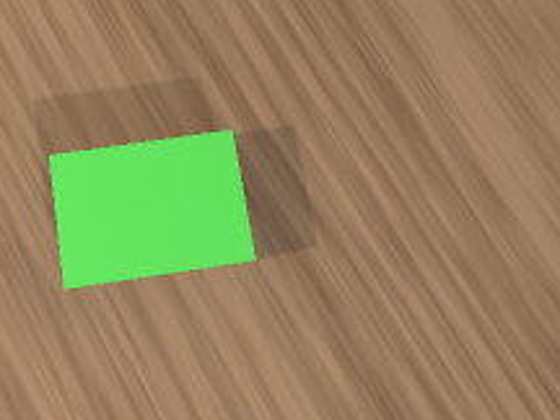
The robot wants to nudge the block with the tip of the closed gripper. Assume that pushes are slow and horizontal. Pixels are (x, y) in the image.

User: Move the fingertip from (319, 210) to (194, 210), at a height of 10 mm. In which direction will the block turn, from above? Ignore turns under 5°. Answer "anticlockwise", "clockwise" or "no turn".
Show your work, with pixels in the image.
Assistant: In the image, it goes mostly left.
The center of mass is at (150, 210).
The push's line passes through the center of mass.
Pushing left, through the center of mass, slides it with almost no turn.
Answer: no turn
